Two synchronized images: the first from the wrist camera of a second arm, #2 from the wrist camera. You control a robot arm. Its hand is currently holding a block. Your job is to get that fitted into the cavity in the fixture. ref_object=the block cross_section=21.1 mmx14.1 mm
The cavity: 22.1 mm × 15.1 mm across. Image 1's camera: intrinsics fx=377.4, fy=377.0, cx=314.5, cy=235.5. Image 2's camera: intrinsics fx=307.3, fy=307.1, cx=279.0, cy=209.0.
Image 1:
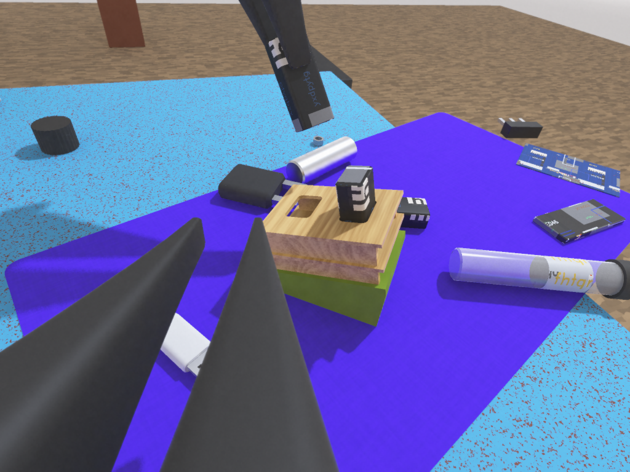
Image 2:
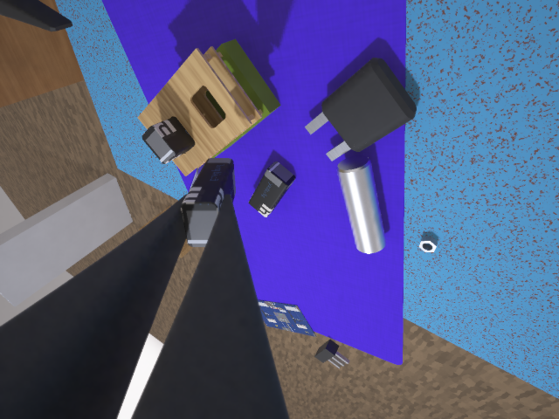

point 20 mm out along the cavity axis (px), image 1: x=297, y=173
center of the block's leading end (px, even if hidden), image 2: x=221, y=176
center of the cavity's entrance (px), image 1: x=303, y=206
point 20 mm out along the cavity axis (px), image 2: x=188, y=116
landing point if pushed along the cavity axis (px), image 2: x=247, y=155
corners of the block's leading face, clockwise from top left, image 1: x=295, y=132, x=325, y=121, x=335, y=118, x=304, y=130
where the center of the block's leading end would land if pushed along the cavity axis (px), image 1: x=323, y=174
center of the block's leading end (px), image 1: x=315, y=125
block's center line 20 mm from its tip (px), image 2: x=214, y=193
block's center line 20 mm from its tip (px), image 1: x=303, y=90
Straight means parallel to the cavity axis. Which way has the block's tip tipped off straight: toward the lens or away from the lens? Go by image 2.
Away from the lens, by 18.5°.
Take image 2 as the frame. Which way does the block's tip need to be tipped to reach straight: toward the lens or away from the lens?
Toward the lens, by 18.5°.
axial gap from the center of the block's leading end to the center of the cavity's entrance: 31.7 mm
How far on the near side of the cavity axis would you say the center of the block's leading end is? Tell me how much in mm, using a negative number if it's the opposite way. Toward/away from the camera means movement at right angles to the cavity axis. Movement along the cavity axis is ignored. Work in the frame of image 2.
+6.6
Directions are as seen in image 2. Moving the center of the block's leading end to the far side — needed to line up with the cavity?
yes
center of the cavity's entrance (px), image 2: x=207, y=107
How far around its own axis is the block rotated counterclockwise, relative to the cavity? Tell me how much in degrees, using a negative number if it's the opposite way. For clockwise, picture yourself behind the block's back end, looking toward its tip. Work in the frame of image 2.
-38.4
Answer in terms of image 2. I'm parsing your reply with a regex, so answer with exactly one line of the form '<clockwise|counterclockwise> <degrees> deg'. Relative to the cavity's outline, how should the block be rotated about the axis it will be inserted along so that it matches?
counterclockwise 38.4 deg
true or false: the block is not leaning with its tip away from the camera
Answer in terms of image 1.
true
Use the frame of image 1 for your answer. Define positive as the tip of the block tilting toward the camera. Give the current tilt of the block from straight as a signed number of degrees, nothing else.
18.1
